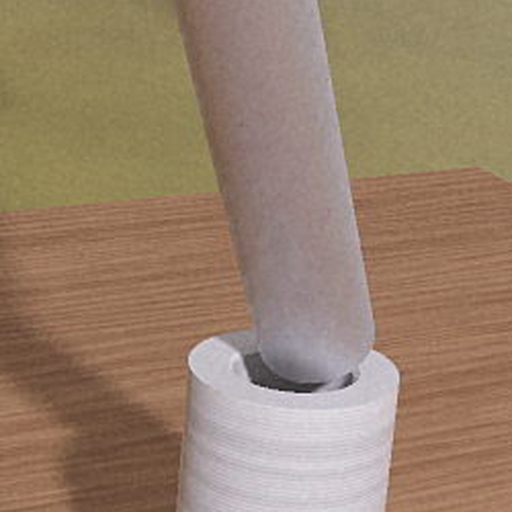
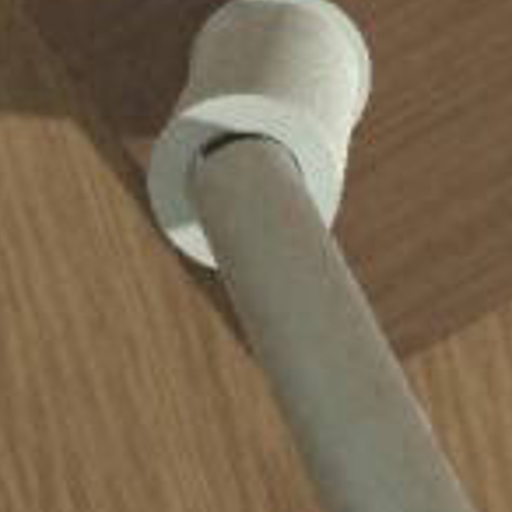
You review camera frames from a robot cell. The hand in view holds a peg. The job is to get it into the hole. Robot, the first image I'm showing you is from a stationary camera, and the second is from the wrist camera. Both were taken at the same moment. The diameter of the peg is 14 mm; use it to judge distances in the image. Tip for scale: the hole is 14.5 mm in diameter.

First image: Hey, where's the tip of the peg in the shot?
(316, 336)
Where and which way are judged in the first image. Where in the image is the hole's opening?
(293, 367)
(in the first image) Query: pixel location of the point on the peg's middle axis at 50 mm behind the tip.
(251, 27)
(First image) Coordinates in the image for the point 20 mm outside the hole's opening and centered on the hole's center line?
(308, 207)
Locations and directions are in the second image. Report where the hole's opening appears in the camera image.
(244, 185)
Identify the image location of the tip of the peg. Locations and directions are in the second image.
(241, 180)
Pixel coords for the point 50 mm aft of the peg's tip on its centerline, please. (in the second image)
(391, 500)
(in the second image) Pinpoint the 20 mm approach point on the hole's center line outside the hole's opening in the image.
(222, 251)
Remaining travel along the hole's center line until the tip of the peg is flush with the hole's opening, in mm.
4.0 mm
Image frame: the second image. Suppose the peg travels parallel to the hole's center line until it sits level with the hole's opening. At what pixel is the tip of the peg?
(245, 168)
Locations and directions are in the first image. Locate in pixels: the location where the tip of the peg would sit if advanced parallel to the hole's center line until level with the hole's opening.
(313, 367)
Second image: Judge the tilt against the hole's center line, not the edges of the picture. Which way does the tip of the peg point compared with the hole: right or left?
Left
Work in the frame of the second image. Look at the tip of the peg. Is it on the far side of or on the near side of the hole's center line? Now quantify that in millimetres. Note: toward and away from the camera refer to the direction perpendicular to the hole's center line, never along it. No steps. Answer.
Near side, 2.3 mm
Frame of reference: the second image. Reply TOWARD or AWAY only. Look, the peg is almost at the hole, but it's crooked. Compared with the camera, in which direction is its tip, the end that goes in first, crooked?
TOWARD
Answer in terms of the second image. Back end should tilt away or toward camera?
toward
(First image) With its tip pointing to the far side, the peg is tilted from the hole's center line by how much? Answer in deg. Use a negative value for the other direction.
31
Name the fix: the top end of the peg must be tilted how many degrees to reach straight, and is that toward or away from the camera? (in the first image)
31 degrees away from the camera
